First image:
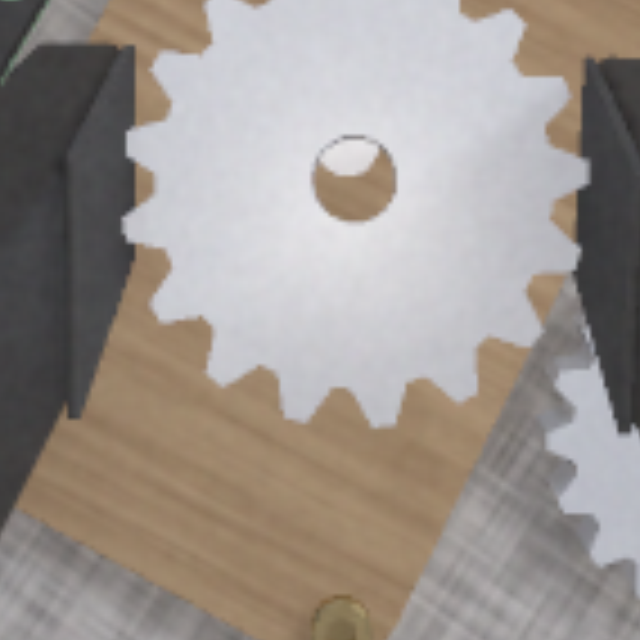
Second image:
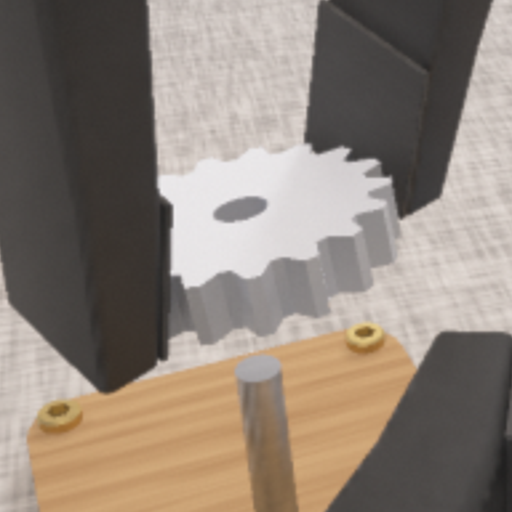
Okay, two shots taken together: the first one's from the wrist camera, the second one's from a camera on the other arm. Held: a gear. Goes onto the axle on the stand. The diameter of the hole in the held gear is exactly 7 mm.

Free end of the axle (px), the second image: (257, 368)
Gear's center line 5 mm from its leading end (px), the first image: (354, 179)
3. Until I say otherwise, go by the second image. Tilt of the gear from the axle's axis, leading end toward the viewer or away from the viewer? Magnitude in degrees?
Toward, 4°
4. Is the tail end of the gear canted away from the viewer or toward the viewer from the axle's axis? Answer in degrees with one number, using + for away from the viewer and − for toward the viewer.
4
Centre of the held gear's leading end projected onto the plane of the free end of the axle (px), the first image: (348, 163)
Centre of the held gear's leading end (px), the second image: (253, 263)
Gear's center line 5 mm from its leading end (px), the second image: (245, 228)
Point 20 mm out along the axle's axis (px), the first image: (354, 163)
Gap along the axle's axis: 16.9 mm
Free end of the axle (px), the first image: (347, 144)
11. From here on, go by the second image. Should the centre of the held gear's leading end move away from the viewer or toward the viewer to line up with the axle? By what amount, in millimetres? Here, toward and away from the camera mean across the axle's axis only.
Away, 1.3 mm
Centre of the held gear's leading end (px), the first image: (354, 180)
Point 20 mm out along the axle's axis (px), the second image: (241, 238)
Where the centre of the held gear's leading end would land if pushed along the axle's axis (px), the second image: (267, 372)
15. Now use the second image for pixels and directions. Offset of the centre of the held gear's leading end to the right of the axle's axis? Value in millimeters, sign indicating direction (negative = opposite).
1.2
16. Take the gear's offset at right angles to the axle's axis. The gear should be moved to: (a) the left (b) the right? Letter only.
a
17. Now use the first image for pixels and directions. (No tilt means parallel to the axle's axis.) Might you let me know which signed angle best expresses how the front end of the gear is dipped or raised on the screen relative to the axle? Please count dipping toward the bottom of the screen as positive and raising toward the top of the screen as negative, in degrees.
+7°
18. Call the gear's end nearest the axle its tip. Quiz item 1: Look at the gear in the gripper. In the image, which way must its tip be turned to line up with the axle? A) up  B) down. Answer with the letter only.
A
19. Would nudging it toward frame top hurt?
No
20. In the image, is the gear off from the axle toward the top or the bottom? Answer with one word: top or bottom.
bottom
